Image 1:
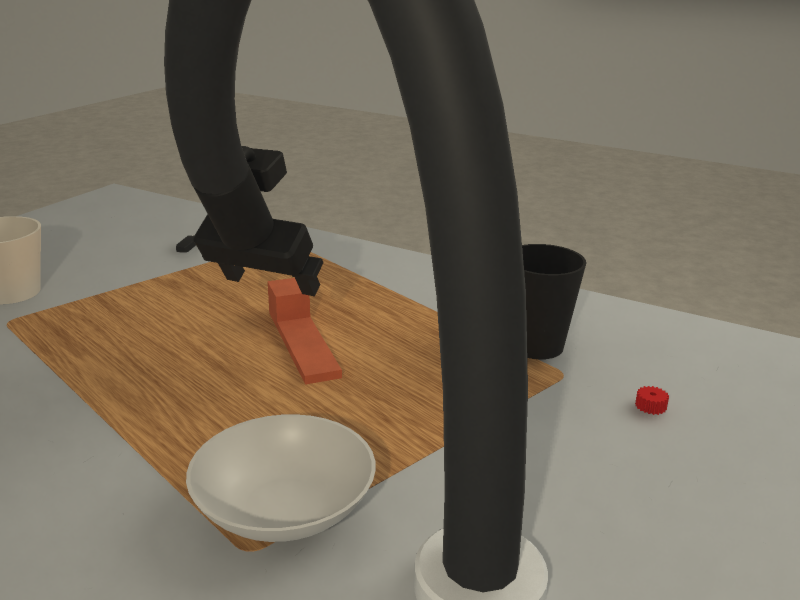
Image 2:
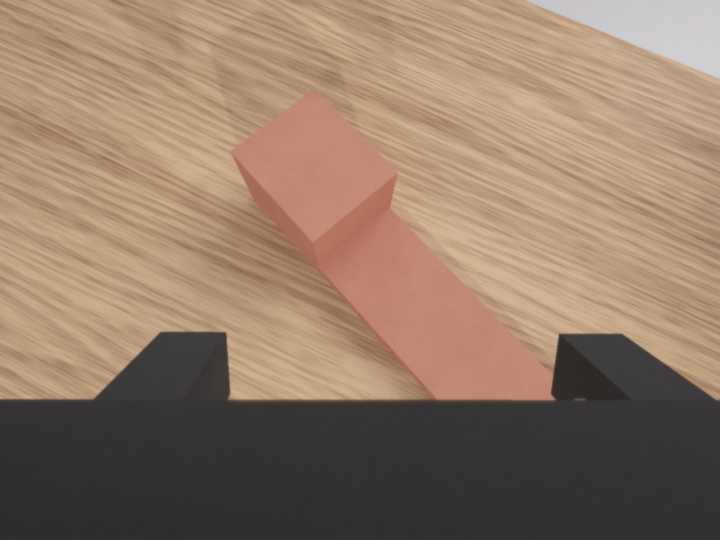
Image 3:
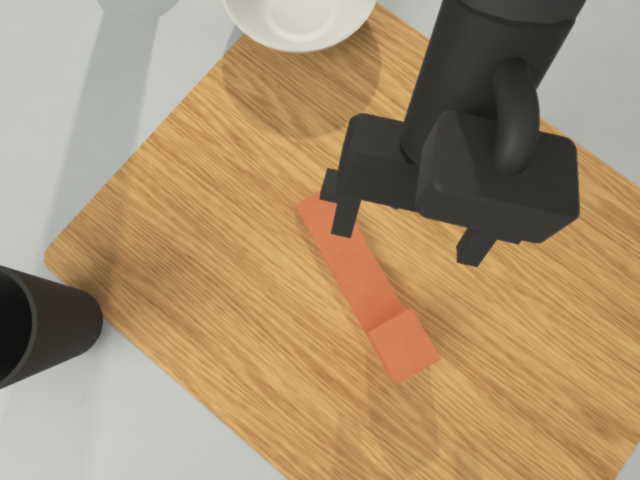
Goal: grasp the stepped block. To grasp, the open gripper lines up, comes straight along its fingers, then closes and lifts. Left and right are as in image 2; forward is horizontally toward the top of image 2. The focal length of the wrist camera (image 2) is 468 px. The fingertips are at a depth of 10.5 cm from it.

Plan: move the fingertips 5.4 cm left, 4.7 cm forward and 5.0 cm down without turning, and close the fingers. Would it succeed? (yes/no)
no
